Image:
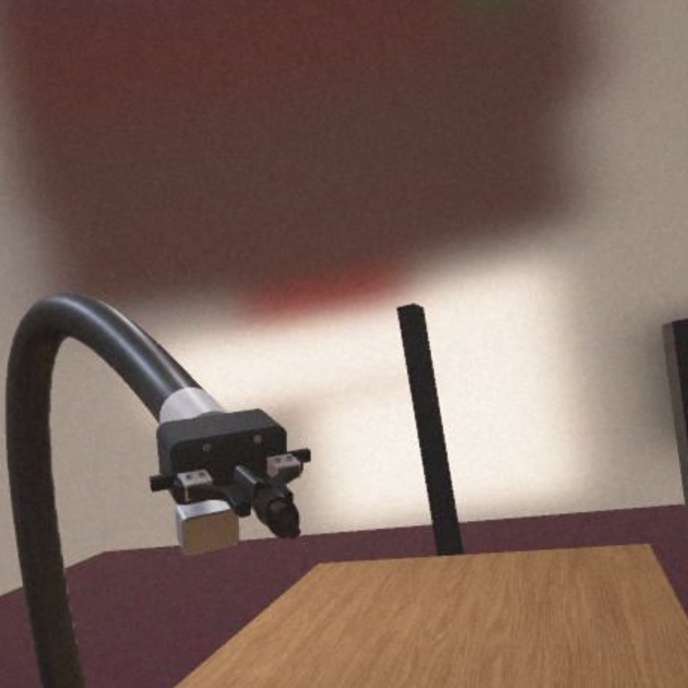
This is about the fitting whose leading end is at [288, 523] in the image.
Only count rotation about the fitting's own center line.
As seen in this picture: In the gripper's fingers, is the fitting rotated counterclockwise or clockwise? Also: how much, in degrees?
27 degrees counterclockwise
